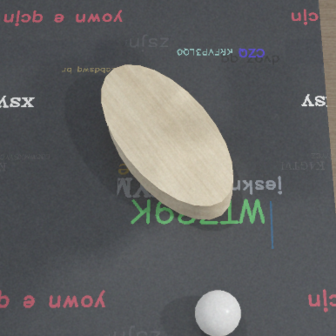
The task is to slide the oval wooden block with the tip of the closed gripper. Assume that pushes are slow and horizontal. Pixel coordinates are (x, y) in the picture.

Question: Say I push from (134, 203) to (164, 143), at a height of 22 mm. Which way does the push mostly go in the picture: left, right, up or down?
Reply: up

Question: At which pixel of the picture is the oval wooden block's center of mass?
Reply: (166, 140)

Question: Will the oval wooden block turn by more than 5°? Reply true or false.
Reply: false
